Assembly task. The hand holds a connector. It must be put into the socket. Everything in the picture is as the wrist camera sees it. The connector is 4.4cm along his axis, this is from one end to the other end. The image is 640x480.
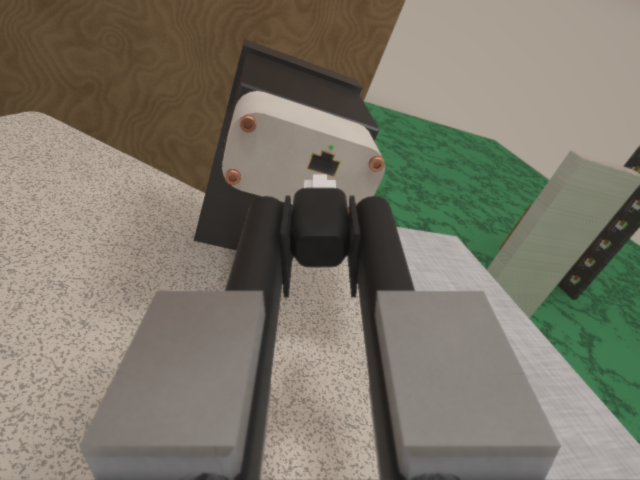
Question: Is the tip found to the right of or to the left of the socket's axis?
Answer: Left
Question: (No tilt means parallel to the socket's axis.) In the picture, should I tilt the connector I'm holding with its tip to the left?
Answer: Yes
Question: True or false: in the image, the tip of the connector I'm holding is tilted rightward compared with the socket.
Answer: True
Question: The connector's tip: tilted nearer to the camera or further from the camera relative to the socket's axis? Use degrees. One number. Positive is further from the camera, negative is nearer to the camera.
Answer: +3
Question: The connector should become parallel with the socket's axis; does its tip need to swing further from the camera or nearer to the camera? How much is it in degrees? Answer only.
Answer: 3° nearer
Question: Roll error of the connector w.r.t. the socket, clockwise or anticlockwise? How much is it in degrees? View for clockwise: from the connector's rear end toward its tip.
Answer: 20° anticlockwise
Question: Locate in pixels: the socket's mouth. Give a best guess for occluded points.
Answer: (323, 165)
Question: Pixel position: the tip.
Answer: (320, 187)
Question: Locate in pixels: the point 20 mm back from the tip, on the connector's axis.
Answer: (320, 213)
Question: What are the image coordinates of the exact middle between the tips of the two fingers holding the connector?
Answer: (320, 225)
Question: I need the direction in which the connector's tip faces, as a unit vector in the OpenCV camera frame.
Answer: [0.00, -0.53, 0.85]
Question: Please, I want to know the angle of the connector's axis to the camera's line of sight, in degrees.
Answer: 25
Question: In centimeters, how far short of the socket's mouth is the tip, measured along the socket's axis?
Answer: 1.93 cm
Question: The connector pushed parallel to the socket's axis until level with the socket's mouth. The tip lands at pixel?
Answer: (315, 166)
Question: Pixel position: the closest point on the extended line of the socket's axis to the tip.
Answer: (329, 186)
